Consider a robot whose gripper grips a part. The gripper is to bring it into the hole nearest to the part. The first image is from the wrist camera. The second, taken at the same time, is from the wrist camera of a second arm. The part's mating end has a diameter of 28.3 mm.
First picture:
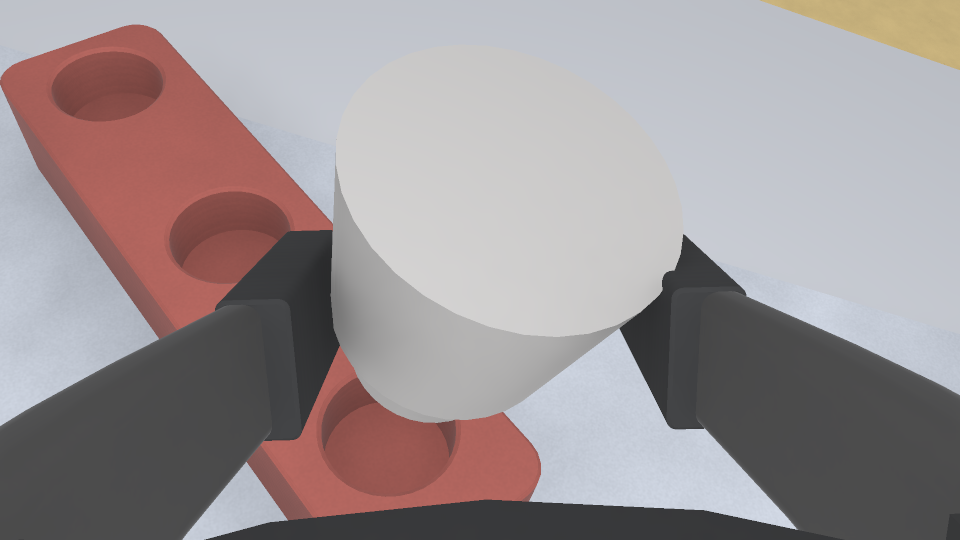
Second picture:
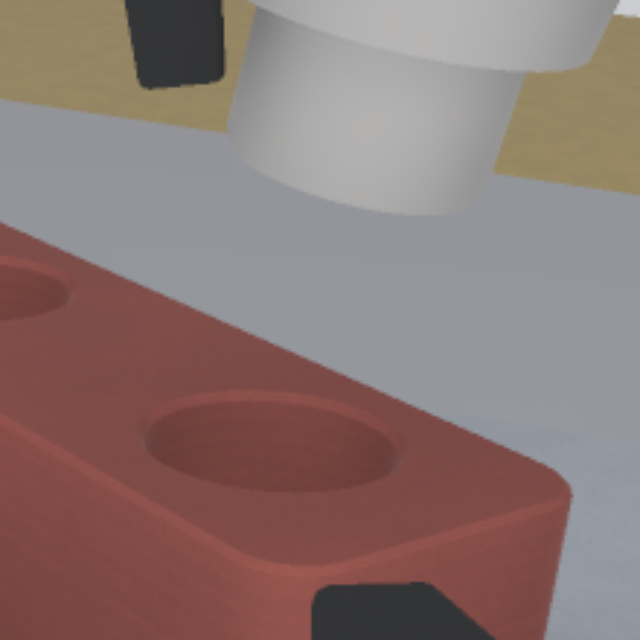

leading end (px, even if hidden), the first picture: (425, 353)
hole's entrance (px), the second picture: (271, 438)
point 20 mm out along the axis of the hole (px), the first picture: (393, 382)
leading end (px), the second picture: (352, 166)
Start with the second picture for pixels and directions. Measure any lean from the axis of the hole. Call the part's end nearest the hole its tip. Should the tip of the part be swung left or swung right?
It should be swung right.
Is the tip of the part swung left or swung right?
It's swung left.
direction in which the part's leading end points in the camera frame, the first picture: [-0.29, 0.53, 0.80]
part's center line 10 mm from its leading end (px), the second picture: (379, 73)
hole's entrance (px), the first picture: (389, 426)
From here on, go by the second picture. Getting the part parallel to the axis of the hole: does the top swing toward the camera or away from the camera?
away
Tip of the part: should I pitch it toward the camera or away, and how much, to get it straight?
Toward, 2°
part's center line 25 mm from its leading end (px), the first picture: (461, 284)
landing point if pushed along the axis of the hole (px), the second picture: (319, 440)
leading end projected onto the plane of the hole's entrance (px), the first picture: (415, 427)
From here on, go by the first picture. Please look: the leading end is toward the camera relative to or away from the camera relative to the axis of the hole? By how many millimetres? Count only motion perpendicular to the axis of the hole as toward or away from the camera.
0.5 mm away
